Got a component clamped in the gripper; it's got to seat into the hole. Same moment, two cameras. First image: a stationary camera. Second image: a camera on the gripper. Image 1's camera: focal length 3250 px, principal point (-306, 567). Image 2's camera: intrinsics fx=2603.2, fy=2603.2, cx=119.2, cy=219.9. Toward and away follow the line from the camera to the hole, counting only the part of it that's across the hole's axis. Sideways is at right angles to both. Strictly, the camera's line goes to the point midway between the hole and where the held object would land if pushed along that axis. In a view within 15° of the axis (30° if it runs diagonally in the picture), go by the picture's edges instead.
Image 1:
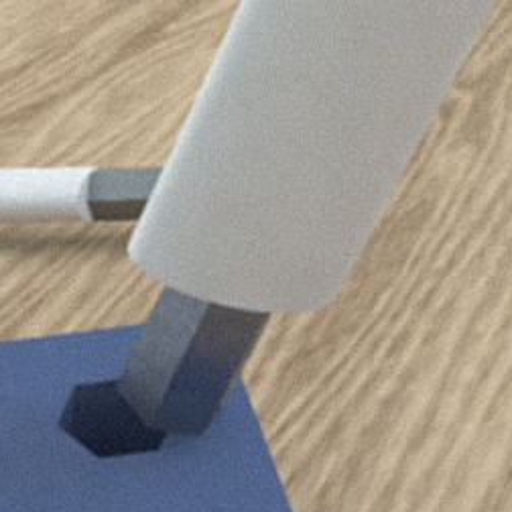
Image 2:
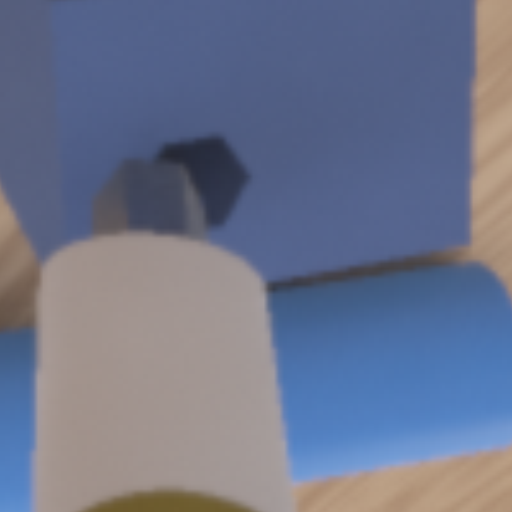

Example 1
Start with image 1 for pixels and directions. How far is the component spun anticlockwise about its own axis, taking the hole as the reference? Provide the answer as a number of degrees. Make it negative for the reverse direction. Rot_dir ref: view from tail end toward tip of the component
-9
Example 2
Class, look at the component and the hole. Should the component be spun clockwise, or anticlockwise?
anticlockwise
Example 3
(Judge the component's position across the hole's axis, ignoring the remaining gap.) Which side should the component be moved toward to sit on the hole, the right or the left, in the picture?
left
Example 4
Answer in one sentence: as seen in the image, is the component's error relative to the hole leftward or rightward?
Its error is rightward.
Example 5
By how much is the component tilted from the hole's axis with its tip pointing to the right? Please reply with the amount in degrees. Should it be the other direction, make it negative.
-16
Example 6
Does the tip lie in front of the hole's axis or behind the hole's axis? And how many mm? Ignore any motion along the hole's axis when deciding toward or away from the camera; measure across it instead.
Behind, 1.4 mm
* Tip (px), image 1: (169, 398)
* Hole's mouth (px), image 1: (116, 417)
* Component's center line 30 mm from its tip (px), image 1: (307, 121)
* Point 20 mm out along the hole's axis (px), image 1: (132, 231)
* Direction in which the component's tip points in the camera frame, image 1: [-0.23, 0.64, 0.73]
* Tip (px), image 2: (148, 203)
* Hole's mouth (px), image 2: (193, 186)
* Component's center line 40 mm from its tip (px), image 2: (161, 456)
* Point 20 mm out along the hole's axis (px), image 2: (273, 303)
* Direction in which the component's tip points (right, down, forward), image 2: [-0.01, -0.43, 0.90]
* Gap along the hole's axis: 1.3 mm
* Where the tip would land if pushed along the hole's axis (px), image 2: (143, 196)
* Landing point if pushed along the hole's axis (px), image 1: (168, 409)
